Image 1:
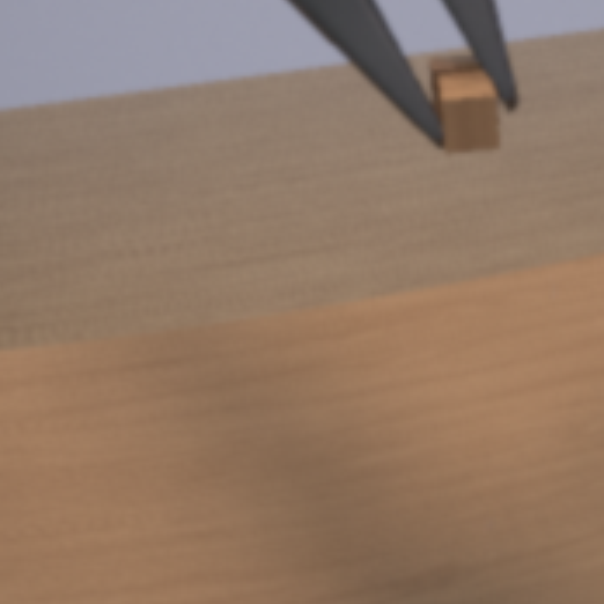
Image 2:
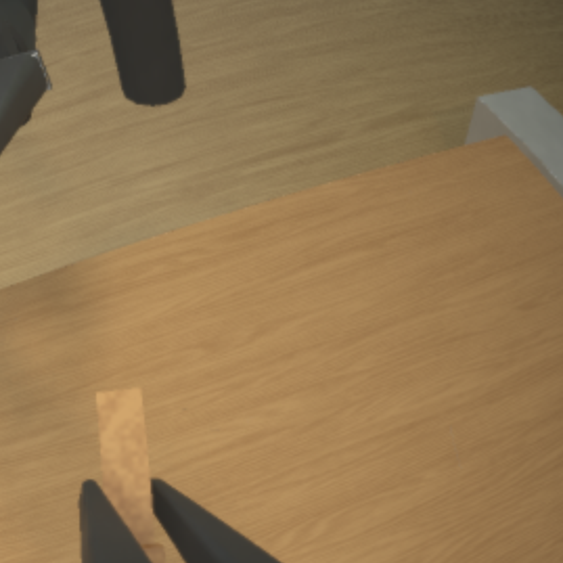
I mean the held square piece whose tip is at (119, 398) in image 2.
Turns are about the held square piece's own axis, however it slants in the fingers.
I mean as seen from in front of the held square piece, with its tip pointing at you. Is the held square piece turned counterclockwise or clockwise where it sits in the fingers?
clockwise
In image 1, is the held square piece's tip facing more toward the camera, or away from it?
toward
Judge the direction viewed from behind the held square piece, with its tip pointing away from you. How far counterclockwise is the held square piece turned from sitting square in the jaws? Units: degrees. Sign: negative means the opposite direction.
+25
